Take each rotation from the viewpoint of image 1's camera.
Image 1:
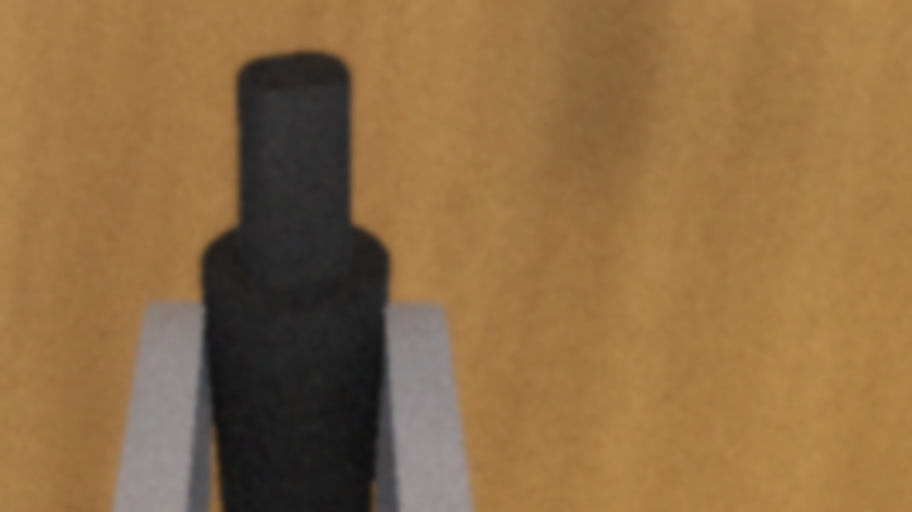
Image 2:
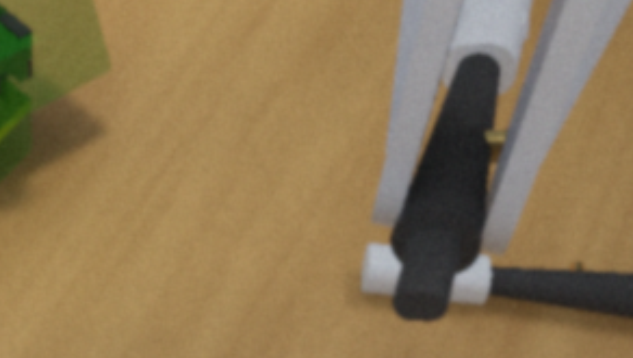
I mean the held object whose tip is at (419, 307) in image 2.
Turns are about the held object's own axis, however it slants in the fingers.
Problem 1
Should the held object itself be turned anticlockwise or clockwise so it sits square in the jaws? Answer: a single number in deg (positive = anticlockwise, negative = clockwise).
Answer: -17.7
